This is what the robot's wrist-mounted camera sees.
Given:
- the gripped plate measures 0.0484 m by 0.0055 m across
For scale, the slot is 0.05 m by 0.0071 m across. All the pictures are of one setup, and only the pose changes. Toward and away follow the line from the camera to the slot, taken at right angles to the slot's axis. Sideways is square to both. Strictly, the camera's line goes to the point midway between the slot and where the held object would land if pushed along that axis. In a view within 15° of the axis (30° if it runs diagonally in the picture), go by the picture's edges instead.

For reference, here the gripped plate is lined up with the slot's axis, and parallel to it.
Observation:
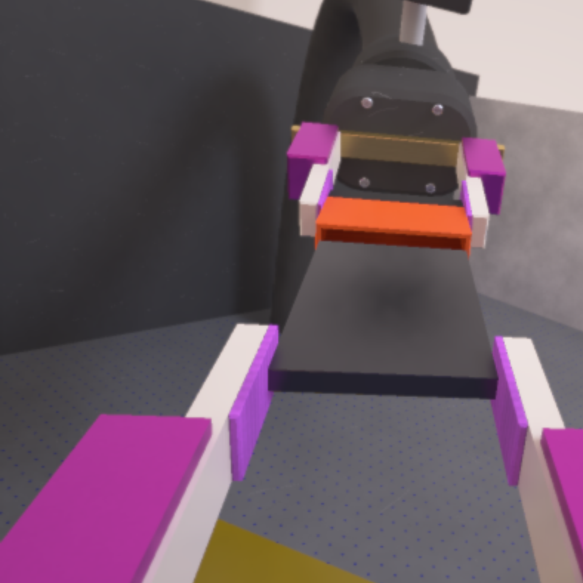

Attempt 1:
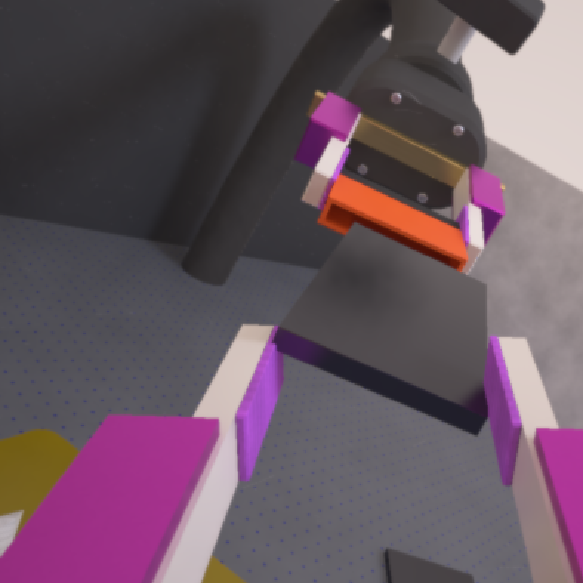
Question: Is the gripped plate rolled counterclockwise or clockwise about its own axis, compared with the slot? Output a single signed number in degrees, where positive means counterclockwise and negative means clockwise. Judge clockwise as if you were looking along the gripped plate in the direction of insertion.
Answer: 1

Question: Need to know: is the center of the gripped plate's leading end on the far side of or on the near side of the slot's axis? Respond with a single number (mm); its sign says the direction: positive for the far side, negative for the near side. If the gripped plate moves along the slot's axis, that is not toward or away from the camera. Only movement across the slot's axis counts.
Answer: 1.5

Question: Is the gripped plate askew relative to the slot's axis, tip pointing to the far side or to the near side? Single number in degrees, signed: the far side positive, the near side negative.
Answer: 2

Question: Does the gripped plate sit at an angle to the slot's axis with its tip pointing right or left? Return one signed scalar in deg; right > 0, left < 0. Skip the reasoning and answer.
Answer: 7

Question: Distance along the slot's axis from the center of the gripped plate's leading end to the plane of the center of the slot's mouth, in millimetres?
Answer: 14.2 mm

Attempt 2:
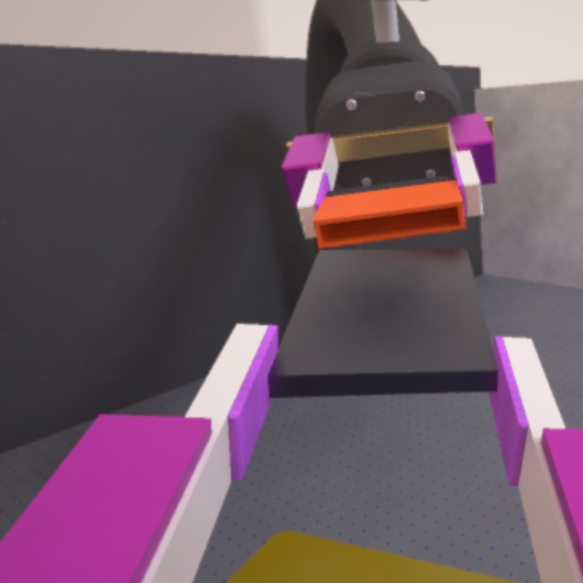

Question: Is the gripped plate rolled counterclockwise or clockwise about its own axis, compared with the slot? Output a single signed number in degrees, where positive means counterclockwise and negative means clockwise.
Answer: -8

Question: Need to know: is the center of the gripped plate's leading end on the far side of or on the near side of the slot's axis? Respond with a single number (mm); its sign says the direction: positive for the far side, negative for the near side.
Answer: 5.3

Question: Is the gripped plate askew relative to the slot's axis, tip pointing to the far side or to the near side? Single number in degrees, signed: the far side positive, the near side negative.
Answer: 0

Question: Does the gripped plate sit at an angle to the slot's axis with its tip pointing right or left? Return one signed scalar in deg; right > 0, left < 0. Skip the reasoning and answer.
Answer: 0

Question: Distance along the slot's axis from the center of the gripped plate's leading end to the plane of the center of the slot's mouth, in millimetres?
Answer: 18.8 mm

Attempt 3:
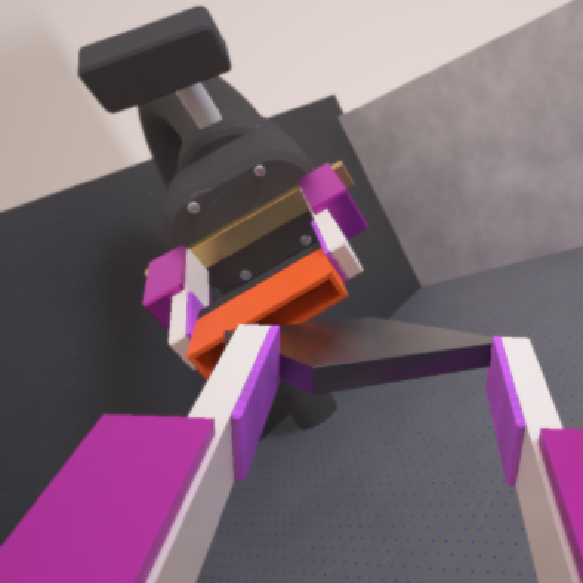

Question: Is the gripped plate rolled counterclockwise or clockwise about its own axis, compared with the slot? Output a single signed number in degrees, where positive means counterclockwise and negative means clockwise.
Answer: -32

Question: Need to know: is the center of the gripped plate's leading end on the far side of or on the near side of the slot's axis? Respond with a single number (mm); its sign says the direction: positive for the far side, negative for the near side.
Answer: -0.3

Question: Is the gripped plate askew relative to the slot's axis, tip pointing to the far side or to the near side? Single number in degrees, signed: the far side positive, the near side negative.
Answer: 15

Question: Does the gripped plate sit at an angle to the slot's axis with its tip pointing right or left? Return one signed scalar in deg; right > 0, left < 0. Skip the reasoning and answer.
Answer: -16

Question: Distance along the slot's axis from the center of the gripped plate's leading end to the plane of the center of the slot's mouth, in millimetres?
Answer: 8.9 mm

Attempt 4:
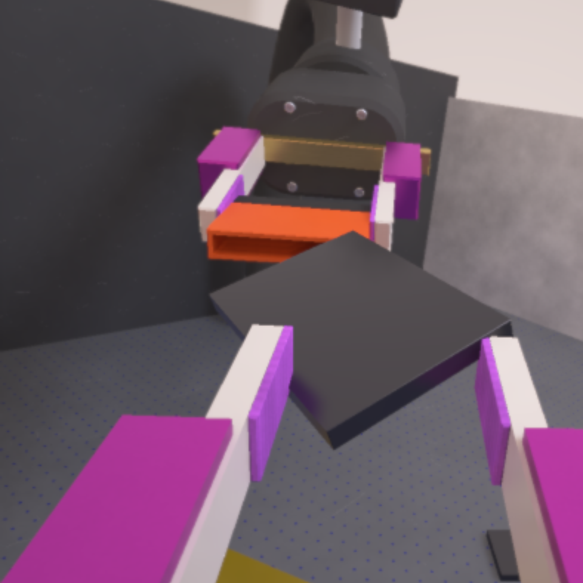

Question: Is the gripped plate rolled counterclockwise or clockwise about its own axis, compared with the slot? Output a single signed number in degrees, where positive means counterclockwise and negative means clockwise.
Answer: 18

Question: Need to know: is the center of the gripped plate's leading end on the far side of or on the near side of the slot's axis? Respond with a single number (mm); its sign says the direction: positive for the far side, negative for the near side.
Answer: -4.0

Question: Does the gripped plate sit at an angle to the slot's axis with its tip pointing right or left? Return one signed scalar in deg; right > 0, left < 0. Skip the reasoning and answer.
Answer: -27

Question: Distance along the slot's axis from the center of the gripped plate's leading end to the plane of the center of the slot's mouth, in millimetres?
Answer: 23.0 mm

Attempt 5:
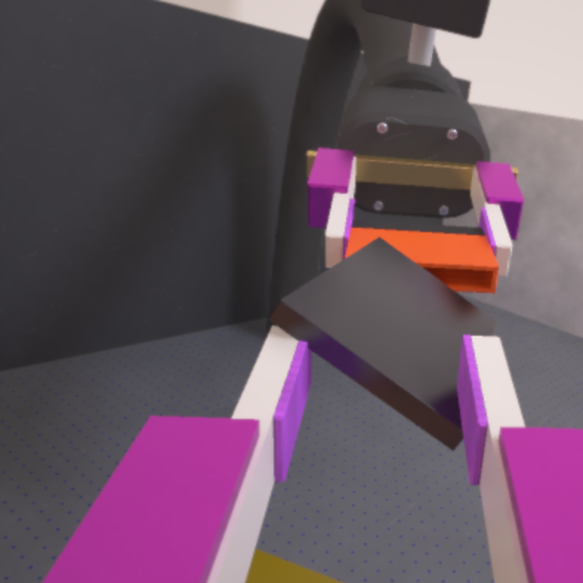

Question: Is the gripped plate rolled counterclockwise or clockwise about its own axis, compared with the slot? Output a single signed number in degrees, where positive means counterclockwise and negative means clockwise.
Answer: -30

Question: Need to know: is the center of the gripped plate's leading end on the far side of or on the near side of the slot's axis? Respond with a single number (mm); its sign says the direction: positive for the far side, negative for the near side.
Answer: -0.2

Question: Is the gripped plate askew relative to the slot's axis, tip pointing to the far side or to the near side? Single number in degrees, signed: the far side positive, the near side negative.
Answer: 11

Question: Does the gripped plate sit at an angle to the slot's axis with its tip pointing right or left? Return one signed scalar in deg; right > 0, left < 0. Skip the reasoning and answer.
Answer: 12

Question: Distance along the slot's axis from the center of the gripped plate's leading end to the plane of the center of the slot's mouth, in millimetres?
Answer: 9.5 mm

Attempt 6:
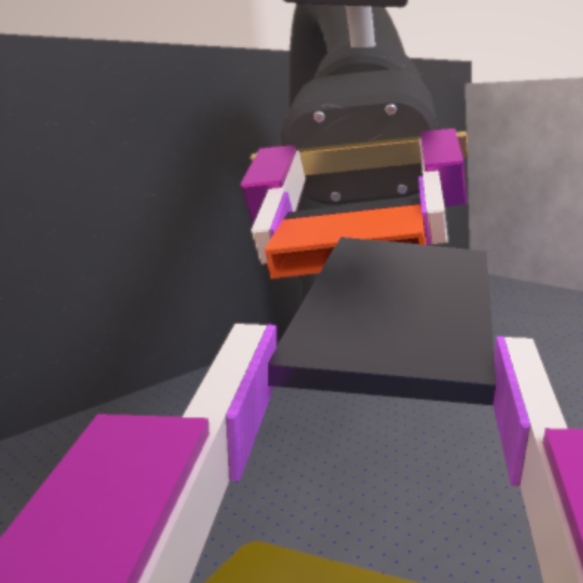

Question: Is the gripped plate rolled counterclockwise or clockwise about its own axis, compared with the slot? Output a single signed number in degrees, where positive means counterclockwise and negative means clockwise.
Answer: -11

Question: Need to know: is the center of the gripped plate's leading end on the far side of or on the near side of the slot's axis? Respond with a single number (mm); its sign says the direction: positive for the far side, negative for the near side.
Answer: -6.8

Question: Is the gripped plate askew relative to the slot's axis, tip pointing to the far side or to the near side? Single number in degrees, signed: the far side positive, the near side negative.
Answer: -1

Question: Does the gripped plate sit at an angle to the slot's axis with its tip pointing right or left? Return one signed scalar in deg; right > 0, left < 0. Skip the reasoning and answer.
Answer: 5

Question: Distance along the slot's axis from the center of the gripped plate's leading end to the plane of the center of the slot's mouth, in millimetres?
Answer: 6.6 mm

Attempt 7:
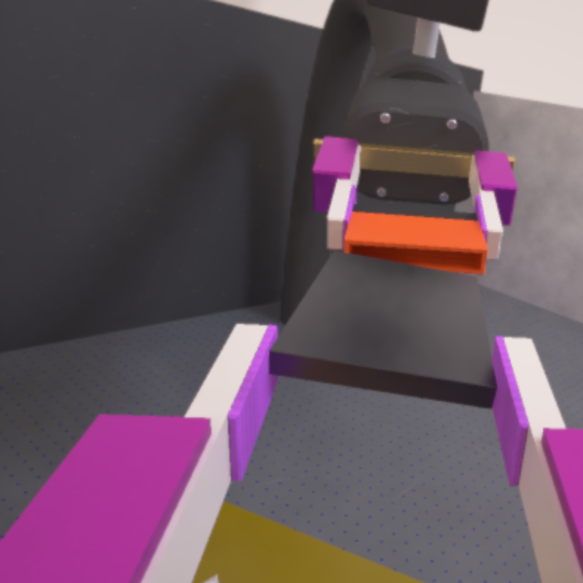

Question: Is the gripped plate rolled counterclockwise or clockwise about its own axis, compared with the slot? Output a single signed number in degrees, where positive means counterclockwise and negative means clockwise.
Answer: -6

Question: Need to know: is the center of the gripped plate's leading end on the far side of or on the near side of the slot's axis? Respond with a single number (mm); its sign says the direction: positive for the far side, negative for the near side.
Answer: -5.0

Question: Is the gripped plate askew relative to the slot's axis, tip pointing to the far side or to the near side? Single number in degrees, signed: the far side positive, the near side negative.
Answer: 6

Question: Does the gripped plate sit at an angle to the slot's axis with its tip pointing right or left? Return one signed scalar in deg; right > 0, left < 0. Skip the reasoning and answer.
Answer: 3

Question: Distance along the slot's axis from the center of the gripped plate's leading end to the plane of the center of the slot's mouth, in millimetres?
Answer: 24.8 mm
